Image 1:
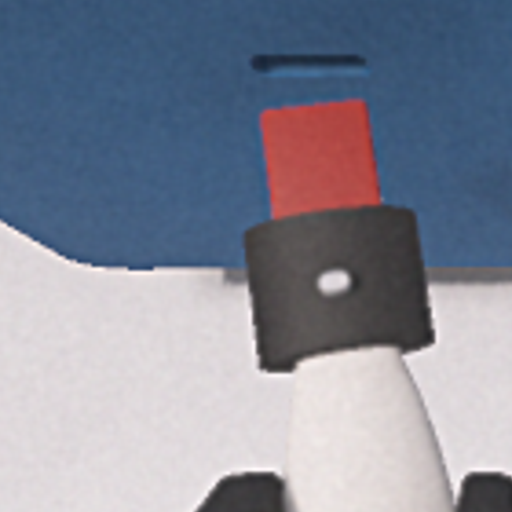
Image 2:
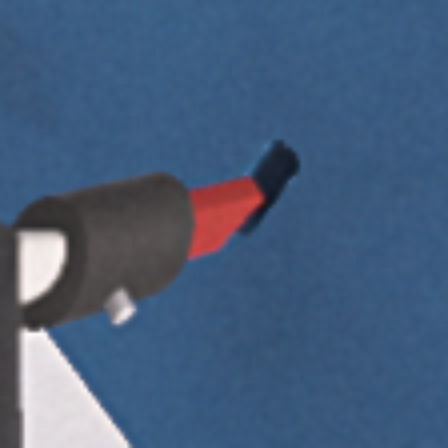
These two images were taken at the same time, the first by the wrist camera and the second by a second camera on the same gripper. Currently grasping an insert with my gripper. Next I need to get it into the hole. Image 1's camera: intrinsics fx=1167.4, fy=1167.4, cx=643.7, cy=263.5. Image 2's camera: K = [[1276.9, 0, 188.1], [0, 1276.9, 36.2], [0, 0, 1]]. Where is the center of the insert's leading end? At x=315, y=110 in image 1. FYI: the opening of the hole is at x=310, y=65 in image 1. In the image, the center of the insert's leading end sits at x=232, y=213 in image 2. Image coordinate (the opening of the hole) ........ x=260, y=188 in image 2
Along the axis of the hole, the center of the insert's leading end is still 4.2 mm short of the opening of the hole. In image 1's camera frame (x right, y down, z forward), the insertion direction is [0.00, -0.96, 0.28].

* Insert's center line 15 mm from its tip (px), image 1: x=342, y=309
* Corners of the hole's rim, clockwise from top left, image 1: x=246, y=56, x=362, y=55, x=372, y=74, x=261, y=75
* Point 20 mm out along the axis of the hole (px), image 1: x=289, y=326
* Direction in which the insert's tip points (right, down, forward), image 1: [-0.19, -0.96, 0.22]
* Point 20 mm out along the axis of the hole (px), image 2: x=91, y=212
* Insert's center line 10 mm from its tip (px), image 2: x=134, y=239
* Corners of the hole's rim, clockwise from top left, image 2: x=275, y=134, x=302, y=163, x=244, y=241, x=219, y=212
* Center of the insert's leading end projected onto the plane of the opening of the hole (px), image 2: x=263, y=208
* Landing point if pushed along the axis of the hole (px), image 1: x=319, y=57

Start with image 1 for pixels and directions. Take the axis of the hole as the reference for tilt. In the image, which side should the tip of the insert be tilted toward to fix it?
Right

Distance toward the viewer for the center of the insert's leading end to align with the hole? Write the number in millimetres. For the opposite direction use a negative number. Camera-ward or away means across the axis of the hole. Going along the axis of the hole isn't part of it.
-1.5

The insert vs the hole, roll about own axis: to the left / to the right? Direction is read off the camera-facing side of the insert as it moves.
Right

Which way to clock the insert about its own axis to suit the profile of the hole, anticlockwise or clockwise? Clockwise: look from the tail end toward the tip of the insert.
Anticlockwise

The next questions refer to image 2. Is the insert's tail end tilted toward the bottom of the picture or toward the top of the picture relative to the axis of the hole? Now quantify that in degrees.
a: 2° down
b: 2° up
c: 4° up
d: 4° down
d
